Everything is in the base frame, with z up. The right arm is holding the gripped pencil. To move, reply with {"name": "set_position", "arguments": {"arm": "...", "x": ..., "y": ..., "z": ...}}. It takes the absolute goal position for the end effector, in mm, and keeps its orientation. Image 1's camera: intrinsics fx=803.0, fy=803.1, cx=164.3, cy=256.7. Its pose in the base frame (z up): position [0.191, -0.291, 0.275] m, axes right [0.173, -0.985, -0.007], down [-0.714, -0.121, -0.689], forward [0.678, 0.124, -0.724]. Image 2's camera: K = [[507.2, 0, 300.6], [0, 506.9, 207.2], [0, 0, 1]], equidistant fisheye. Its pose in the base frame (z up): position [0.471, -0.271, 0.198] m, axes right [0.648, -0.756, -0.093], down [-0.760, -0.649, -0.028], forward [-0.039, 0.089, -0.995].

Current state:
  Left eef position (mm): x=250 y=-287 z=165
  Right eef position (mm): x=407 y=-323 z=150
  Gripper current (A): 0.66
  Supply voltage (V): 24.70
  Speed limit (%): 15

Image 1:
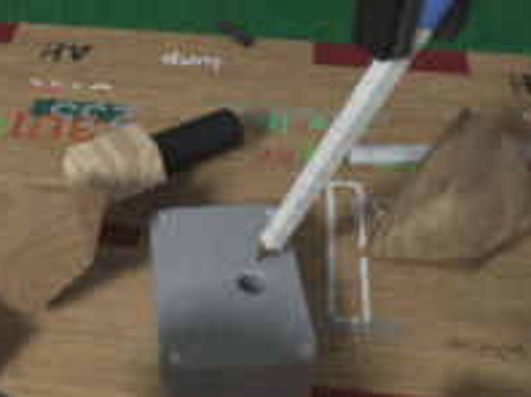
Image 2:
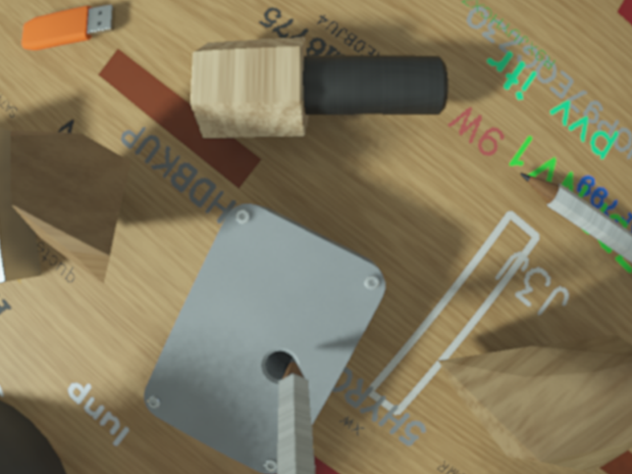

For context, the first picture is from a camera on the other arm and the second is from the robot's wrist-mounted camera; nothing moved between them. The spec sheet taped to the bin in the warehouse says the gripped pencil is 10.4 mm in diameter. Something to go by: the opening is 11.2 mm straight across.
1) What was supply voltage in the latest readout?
24.70 V

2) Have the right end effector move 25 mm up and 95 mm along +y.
{"name": "set_position", "arguments": {"arm": "right", "x": 407, "y": -228, "z": 175}}
